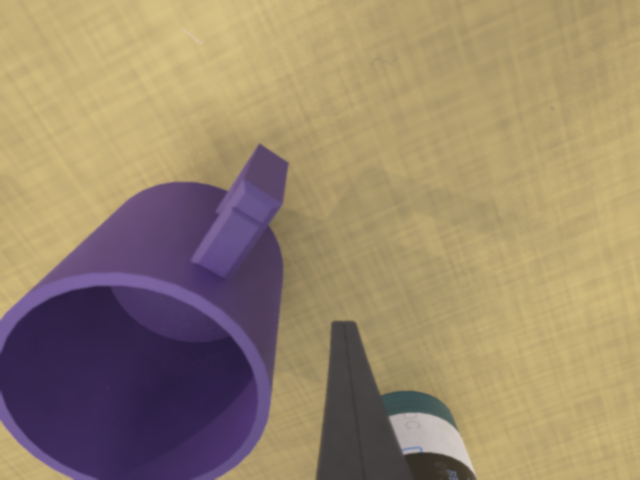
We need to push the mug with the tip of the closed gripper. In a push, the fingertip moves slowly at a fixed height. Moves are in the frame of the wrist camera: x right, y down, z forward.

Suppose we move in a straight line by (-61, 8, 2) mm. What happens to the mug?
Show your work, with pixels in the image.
The push goes from (343, 325) to (138, 350).
In the image, it goes mostly left.
The center of mass is at (181, 297). Projected to the push's height, it's at (155, 350).
The push's line passes through the center of mass.
Pushing left, through the center of mass, slides it with almost no turn.
Answer: It slides along with almost no turn.

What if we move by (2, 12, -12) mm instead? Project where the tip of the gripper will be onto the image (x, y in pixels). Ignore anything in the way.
(353, 379)

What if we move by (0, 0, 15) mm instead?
(340, 318)

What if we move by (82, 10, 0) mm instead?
(623, 358)

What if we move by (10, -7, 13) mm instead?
(373, 295)
